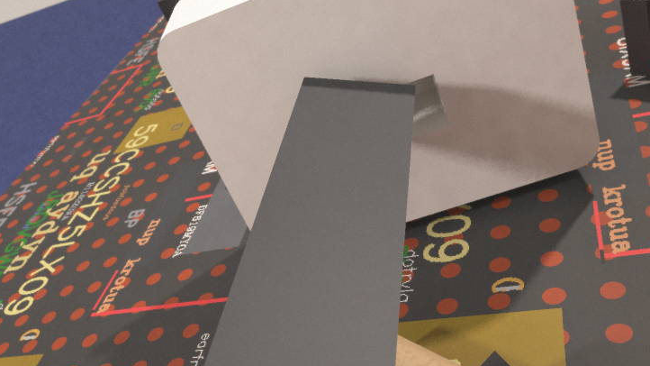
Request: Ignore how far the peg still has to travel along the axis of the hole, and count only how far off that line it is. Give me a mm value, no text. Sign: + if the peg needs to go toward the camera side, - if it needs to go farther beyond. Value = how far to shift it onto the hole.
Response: -12.1

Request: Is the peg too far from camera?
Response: No

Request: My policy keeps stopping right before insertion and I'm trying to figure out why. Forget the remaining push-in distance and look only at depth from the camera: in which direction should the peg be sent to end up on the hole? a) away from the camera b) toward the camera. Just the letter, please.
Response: a

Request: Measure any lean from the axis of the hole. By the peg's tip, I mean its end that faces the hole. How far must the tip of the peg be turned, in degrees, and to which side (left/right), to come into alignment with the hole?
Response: 9.9 degrees, left

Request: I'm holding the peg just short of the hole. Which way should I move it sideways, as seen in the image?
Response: Right.

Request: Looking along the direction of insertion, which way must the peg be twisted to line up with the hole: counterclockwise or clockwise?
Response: counterclockwise

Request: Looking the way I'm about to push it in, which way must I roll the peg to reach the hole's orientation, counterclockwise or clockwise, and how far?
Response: Counterclockwise, 21.8°.

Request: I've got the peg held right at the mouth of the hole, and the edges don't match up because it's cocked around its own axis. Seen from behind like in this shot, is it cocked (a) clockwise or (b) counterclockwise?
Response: a
